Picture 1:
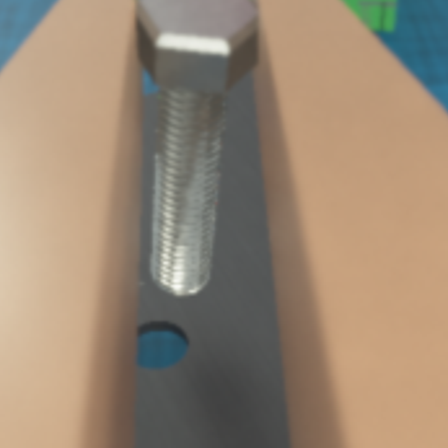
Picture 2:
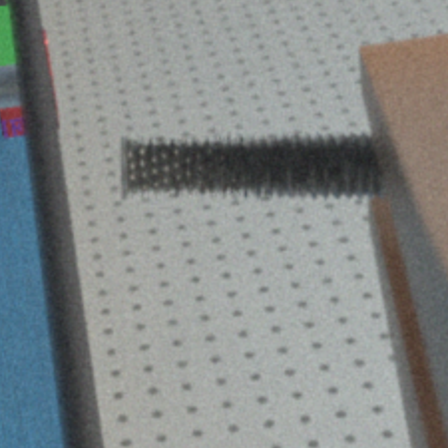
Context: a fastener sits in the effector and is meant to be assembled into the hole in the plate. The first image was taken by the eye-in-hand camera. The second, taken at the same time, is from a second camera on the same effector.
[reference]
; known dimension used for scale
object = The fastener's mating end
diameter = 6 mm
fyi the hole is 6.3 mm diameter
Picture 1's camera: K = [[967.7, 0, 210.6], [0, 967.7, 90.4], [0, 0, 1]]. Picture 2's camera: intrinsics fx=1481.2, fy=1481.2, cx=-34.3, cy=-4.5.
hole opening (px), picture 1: (157, 344)
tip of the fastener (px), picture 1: (180, 272)
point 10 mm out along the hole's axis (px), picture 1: (151, 271)
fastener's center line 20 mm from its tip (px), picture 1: (191, 125)
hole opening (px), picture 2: (58, 177)
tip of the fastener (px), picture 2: (122, 167)
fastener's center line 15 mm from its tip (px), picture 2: (296, 166)
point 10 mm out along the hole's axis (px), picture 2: (176, 160)
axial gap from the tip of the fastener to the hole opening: 5.6 mm
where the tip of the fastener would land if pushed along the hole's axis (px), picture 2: (59, 176)
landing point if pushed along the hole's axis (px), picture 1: (182, 311)
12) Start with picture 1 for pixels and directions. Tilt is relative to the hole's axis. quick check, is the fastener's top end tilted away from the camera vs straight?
no
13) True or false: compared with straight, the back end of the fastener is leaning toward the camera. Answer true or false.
true
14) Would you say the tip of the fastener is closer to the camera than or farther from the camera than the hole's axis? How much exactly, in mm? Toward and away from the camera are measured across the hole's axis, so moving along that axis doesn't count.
4.0 mm farther
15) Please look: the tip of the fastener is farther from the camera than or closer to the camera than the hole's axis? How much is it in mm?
4.0 mm farther
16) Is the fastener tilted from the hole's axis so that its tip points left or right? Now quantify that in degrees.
4.5° left
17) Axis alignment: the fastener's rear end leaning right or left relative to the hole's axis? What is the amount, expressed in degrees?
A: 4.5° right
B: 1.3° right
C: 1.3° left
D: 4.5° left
A
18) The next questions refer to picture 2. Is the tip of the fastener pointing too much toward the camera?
No
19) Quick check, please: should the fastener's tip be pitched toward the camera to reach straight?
Yes
